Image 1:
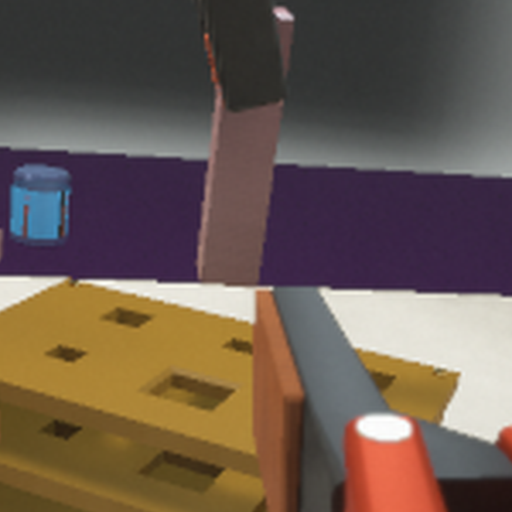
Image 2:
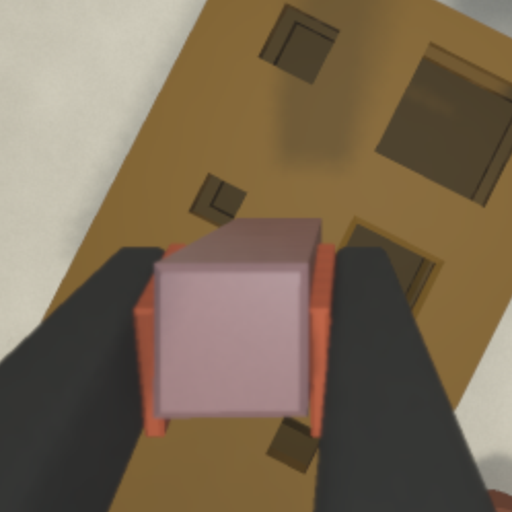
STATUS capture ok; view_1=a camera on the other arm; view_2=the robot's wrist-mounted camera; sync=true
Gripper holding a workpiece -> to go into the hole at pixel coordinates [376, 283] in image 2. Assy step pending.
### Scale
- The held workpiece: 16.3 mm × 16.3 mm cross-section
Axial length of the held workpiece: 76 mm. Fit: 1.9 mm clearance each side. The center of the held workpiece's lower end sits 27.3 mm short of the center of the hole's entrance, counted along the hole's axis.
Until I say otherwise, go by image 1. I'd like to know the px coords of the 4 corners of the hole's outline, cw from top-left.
[143, 390], [173, 368], [236, 385], [209, 408]

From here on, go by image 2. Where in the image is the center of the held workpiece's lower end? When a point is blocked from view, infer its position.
[279, 259]

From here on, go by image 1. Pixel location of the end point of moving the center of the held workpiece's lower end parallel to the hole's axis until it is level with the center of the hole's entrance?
[215, 364]

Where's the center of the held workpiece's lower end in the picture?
[226, 277]

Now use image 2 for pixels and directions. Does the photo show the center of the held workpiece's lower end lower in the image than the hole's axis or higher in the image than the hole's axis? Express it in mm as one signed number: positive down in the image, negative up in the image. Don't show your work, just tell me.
-8.6

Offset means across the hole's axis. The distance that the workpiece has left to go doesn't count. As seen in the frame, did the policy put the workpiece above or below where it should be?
Above

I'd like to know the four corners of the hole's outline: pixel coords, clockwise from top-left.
[357, 223], [436, 264], [396, 343], [316, 303]

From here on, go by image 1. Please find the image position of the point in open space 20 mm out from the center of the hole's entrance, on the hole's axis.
[198, 321]

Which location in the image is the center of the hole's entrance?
[190, 387]

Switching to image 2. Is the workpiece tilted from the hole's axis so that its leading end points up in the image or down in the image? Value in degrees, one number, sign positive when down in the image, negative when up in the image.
0

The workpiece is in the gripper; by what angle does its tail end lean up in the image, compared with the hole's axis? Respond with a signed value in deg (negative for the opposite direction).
0

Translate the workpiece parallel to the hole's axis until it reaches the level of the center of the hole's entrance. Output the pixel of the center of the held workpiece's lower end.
[292, 245]

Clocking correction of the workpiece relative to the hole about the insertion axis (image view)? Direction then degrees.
CW 27 deg

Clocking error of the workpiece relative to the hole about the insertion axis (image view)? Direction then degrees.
CCW 27 deg

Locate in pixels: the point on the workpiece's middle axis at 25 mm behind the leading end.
[269, 276]

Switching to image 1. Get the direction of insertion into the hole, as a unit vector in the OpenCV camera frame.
[-0.09, 0.94, 0.33]

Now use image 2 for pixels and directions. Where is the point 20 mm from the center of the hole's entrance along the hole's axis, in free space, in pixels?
[377, 297]

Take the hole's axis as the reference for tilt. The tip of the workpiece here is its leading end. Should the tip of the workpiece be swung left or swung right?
It should be swung right.

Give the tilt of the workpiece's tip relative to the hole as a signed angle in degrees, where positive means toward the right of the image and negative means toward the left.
-2°

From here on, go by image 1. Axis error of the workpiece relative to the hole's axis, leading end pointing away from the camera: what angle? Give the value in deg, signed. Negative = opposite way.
2

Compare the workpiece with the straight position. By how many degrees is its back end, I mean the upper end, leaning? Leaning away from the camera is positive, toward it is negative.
-2°
